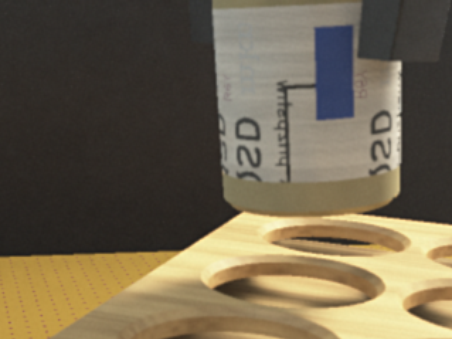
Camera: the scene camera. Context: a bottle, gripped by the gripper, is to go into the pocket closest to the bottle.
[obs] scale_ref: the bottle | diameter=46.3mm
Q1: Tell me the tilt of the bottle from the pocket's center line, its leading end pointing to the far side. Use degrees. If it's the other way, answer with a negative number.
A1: 1

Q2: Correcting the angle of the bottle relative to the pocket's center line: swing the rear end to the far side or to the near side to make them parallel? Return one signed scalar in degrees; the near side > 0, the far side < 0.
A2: -1

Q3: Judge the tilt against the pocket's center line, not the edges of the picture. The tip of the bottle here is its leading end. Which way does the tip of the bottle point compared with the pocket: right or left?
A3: Right

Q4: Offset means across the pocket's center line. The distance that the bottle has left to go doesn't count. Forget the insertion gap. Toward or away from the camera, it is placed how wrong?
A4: Too much toward the camera

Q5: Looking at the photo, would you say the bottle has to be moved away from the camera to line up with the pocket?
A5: Yes
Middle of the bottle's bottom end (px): (311, 199)
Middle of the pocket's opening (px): (293, 278)
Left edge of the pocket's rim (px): (208, 272)
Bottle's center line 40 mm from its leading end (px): (307, 41)

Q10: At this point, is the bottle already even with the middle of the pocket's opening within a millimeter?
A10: No
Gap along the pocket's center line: 23.2 mm
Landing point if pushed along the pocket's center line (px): (305, 282)
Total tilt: 6°
